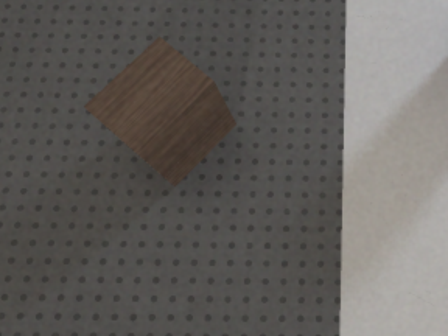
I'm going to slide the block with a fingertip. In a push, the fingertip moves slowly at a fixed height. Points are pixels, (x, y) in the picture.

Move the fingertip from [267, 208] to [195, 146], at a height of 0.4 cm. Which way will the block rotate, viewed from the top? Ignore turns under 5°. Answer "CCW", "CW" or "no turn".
no turn
